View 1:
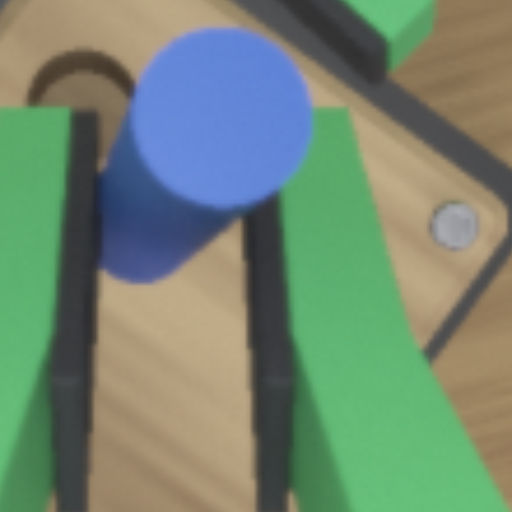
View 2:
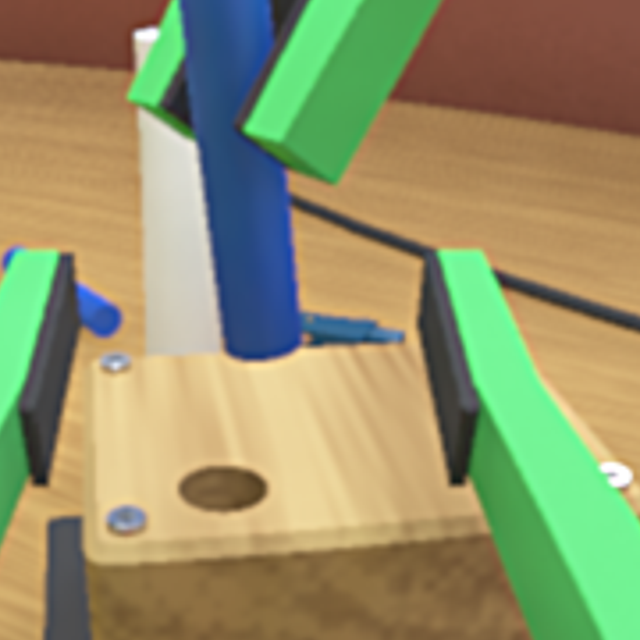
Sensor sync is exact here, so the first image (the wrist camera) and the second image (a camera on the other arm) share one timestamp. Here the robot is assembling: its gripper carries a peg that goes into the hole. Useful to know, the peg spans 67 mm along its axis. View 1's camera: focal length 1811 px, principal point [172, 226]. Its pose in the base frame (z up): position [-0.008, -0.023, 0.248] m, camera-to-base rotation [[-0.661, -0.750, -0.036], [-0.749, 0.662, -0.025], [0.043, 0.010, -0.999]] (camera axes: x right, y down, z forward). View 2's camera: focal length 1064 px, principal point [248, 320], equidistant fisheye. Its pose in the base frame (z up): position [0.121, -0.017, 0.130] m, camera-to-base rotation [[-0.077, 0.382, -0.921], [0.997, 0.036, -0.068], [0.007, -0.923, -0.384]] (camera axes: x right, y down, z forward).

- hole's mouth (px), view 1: [83, 106]
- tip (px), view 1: [139, 227]
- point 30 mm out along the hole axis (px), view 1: [81, 87]
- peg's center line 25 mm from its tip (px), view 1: [162, 197]
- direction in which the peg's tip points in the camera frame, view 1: [-0.09, 0.10, 0.99]
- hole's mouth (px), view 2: [223, 488]
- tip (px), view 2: [263, 343]
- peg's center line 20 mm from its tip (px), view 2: [247, 205]
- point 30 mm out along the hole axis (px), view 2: [222, 274]
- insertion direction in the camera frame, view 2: [-0.01, 0.92, 0.38]
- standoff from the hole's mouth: 15 mm
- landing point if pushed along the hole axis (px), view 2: [261, 441]
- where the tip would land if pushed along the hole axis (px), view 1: [135, 226]
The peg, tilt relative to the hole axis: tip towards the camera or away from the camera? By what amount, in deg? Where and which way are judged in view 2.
away, 2°
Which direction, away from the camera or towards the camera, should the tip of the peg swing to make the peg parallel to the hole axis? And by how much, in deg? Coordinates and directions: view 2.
towards, 2°
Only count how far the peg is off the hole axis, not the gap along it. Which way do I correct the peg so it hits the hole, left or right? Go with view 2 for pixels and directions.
left
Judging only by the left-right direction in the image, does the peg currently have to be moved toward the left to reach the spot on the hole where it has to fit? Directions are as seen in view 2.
Yes
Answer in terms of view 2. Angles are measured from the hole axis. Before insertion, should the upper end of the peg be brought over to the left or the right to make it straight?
right
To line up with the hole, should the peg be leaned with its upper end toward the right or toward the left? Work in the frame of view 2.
Its upper end should be leaned toward the right.
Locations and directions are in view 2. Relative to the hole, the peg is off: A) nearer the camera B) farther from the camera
B
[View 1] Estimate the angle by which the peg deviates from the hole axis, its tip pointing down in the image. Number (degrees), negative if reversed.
+6
